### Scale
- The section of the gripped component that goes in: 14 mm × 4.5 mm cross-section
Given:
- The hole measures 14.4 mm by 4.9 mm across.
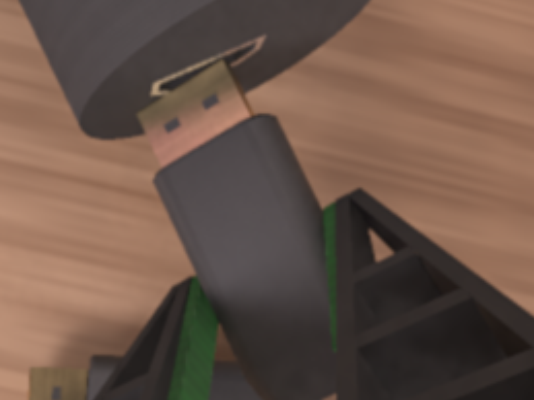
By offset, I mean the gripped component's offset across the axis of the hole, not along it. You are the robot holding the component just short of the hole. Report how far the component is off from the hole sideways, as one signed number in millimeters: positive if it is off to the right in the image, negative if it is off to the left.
-3.8 mm
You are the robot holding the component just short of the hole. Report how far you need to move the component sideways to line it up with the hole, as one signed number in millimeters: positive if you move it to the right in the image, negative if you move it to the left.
+3.8 mm
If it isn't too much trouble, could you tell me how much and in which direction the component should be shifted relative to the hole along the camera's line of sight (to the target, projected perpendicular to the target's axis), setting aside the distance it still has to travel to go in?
2.2 mm toward the camera
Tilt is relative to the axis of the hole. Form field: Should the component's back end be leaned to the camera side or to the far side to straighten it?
The back end should be leaned 2° to the far side.
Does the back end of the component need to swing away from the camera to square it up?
Yes
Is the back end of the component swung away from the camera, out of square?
No
